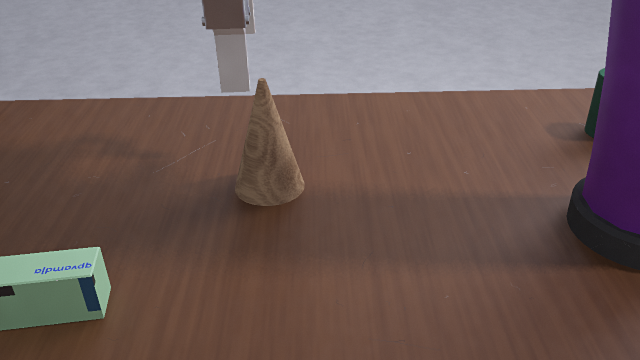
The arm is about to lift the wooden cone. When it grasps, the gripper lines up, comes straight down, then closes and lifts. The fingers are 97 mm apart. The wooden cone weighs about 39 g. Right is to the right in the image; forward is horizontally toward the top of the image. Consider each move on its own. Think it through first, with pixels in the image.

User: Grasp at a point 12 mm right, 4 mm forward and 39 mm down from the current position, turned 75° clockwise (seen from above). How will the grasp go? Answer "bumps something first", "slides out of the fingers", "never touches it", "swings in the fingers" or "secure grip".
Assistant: Open fingertips: (192, 122) and (331, 99)
Their height above the table: 64 mm
Way in: clear.
The fingers overlap it by 21 mm from their tips.
Width at the pads: 15 mm
Once gripped, the pads press on it about 15° from head-on.
Weight: about 39 g
Center of mass: (267, 159), 2 mm horizontally from the middle of where it's gripped
The pads can hold that.
Answer: secure grip

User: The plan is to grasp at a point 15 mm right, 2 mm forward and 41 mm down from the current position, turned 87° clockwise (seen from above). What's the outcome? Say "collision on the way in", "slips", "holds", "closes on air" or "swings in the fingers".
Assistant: Open fingertips: (195, 120) and (338, 110)
Their height above the table: 62 mm
Way in: clear.
The fingers overlap it by 23 mm from their tips.
Width at the pads: 17 mm
Once gripped, the pads press on it about 15° from head-on.
Weight: about 39 g
Center of mass: (267, 159), 4 mm horizontally from the middle of where it's gripped
The pads can hold that.
Answer: holds

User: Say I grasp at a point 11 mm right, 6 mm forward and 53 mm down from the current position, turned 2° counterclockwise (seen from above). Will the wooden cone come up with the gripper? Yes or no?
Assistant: Open fingertips: (262, 99) and (266, 162)
Their height above the table: 50 mm
Way in: clear.
The fingers overlap it by 35 mm from their tips.
Width at the pads: 23 mm
Once gripped, the pads press on it about 15° from head-on.
Weight: about 39 g
Center of mass: (267, 159), 1 mm horizontally from the middle of where it's gripped
The pads can hold that.
Answer: Yes

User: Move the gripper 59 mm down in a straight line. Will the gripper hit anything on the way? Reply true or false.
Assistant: Path of the gripper's tip: (240, 57) to (248, 139)
Height above the table: 103 mm to 44 mm
Nothing is in the way.
Answer: false

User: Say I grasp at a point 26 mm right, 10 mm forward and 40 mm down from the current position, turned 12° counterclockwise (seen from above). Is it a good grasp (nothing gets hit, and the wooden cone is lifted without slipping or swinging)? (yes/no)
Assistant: Open fingertips: (271, 81) and (302, 139)
Their height above the table: 63 mm
Way in: clear.
The fingers overlap it by 7 mm from their tips.
They meet a corner or a slope.
That's too steep for friction to hold.
Answer: no
